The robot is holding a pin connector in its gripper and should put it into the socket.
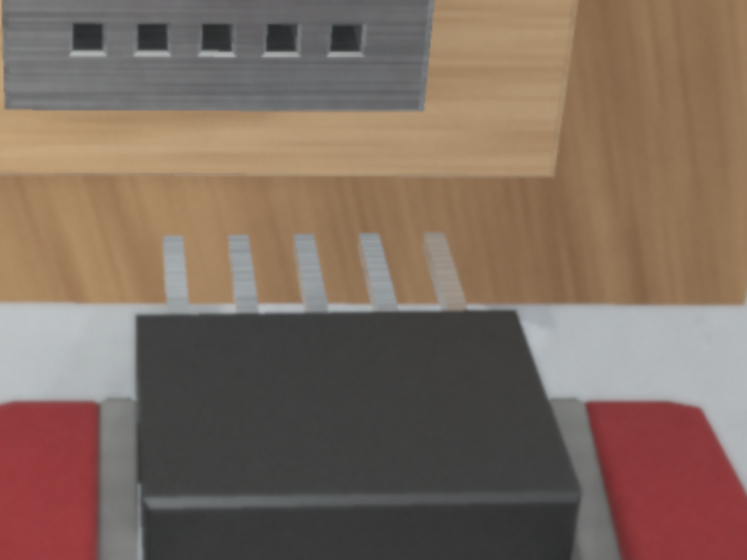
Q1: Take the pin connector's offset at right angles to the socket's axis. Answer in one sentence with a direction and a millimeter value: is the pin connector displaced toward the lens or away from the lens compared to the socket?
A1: It is displaced 9.9 mm away from the lens.
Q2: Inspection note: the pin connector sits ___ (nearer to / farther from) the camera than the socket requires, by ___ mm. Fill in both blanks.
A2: Farther from, 9.9 mm
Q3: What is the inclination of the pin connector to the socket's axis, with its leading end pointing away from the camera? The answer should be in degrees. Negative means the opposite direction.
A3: -1
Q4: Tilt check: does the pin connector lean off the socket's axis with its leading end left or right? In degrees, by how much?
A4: 1° left
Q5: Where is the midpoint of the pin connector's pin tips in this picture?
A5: (303, 242)
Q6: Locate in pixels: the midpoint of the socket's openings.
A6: (217, 39)
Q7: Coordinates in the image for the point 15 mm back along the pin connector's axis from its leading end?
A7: (338, 426)
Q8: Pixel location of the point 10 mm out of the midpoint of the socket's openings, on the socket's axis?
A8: (227, 132)
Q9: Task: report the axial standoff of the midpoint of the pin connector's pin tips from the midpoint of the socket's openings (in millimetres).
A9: 5.6
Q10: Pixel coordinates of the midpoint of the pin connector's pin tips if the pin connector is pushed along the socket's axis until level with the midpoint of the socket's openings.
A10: (293, 186)
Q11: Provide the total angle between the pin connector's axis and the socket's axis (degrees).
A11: 1
